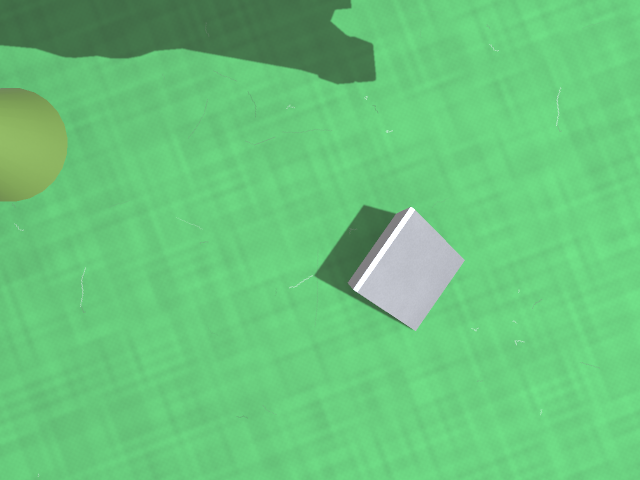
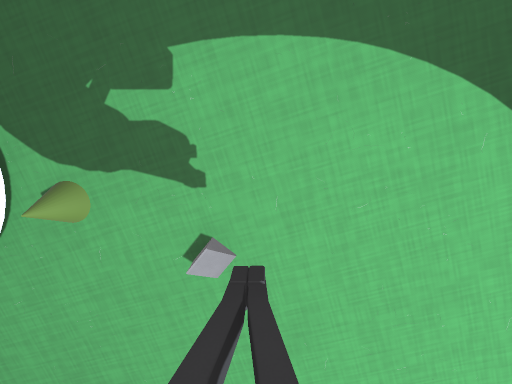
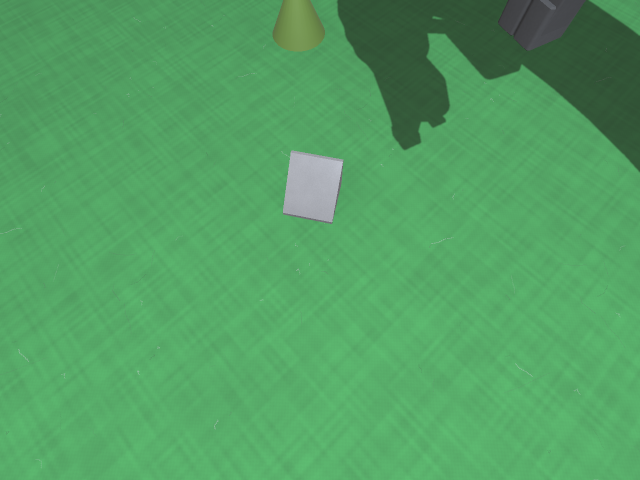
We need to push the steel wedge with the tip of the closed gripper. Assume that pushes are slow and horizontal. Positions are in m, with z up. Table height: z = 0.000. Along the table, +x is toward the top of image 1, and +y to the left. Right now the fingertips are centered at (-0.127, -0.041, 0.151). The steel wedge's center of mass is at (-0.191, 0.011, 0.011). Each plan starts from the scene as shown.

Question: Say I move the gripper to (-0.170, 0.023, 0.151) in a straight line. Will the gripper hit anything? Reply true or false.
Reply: false

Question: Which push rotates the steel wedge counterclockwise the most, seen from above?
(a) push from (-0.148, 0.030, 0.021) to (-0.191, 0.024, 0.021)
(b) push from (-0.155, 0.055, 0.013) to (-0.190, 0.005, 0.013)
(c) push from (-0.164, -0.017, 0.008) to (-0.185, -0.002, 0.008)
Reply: (a)

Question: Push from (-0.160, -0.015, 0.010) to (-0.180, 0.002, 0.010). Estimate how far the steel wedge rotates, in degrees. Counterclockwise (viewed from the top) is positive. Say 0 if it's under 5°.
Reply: 0

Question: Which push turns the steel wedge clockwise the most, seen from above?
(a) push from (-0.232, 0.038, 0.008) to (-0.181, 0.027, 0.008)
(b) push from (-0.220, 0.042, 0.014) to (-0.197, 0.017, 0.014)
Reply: (a)

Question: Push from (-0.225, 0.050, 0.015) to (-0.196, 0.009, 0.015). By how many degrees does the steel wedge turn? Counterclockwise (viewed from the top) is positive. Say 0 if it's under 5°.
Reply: 21

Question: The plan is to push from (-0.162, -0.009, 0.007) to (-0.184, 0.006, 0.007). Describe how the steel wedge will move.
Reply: It slides along with almost no turn.
